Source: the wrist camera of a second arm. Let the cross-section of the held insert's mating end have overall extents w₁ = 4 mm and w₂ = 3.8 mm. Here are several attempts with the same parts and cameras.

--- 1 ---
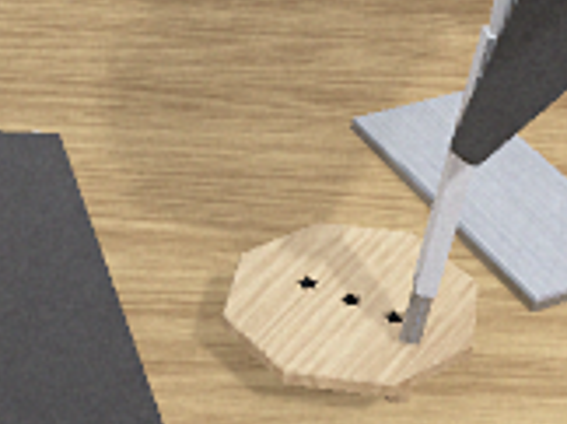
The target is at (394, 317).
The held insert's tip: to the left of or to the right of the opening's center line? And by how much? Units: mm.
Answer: Right, 3.3 mm
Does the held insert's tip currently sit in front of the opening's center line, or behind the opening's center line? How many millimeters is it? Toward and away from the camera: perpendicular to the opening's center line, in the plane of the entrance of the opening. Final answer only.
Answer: In front, 7.2 mm
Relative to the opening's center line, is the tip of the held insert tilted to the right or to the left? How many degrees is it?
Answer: Left, 7°

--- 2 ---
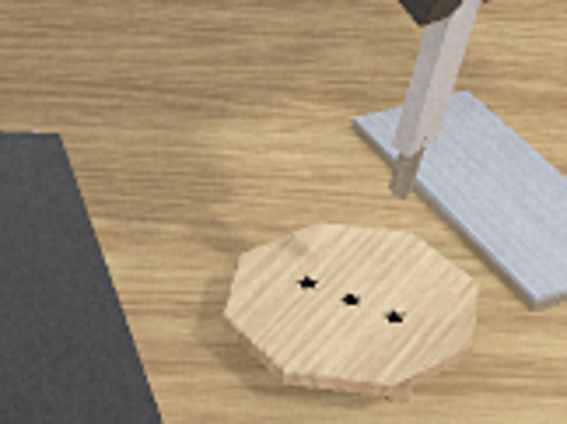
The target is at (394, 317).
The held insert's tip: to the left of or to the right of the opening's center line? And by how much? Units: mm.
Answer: Left, 2.1 mm
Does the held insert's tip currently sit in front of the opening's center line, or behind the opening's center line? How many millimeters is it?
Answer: Behind, 1.0 mm
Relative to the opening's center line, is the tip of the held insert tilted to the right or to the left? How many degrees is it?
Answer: Left, 7°

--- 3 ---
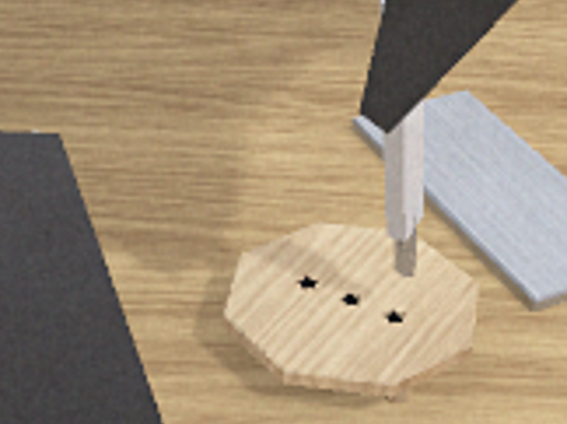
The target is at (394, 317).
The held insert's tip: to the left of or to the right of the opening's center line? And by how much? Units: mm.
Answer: Right, 1.0 mm
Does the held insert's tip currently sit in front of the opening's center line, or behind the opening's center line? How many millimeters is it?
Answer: In front, 0.4 mm
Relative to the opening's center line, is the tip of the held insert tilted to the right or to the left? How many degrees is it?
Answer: Right, 7°

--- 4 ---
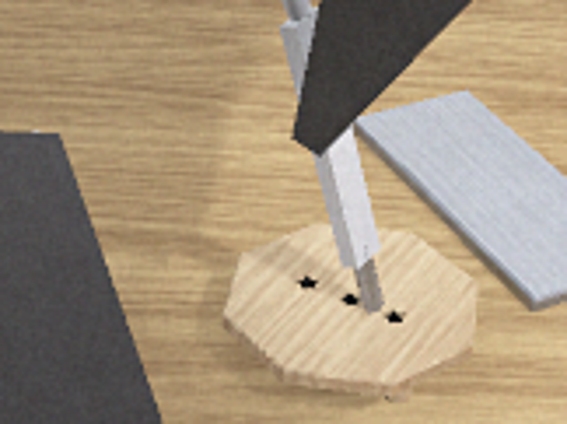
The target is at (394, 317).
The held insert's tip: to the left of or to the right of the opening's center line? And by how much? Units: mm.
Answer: Left, 3.8 mm
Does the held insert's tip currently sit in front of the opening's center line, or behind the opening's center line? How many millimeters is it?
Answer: Behind, 0.5 mm
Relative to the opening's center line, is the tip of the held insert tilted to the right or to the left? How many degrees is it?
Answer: Right, 19°

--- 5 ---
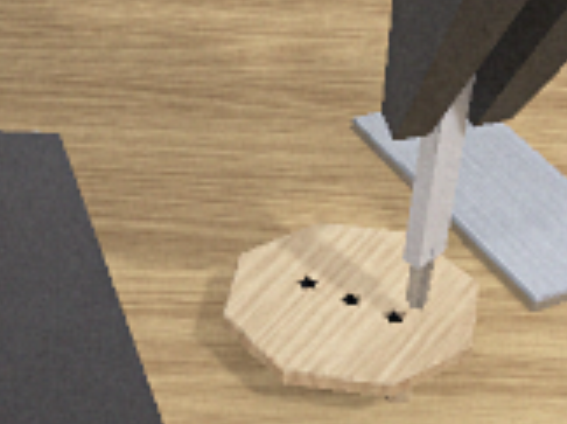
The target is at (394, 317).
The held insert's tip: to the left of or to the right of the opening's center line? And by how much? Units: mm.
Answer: Right, 3.6 mm
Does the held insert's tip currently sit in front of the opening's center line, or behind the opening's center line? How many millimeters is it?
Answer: In front, 1.5 mm
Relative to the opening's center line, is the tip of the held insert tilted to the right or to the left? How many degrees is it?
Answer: 0°

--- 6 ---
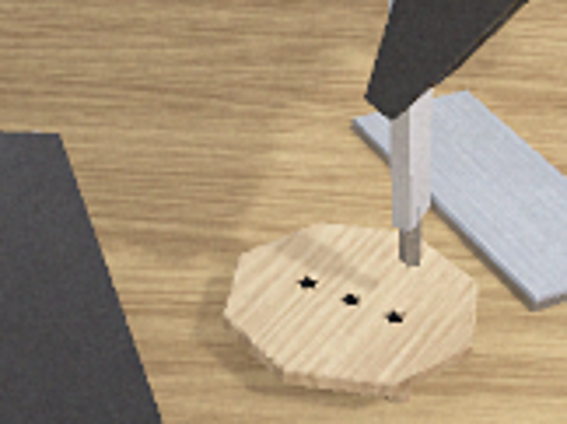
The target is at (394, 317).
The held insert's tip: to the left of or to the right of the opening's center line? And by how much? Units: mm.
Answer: Right, 1.6 mm
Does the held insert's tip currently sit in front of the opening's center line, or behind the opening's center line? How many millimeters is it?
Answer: Behind, 3.1 mm
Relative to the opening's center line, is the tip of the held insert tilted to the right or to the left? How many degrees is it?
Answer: Right, 7°

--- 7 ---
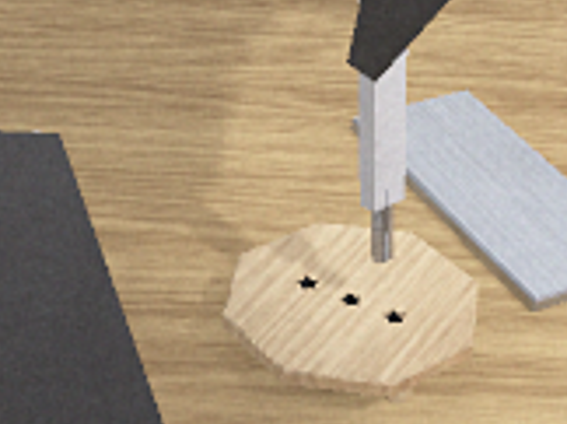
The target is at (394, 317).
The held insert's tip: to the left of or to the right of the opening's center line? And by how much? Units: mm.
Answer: Left, 3.5 mm
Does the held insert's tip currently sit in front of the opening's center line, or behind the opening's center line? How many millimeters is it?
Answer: Behind, 1.2 mm
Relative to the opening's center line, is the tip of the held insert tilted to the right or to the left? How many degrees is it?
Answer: Right, 7°

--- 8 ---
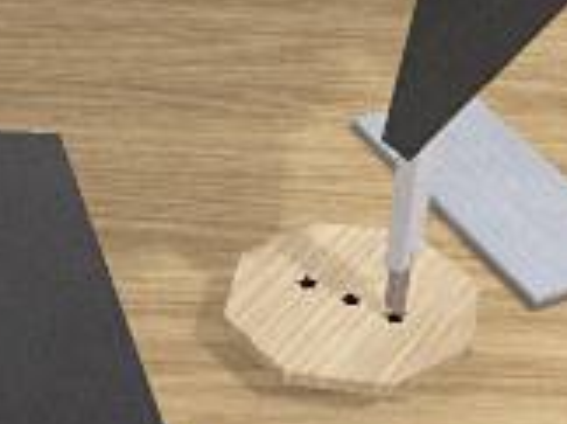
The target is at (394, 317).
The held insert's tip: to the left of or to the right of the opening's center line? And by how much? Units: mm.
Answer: 0.0 mm
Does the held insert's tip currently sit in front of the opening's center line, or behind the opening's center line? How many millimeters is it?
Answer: 0.0 mm
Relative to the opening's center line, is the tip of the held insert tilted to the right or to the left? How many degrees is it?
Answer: 0°
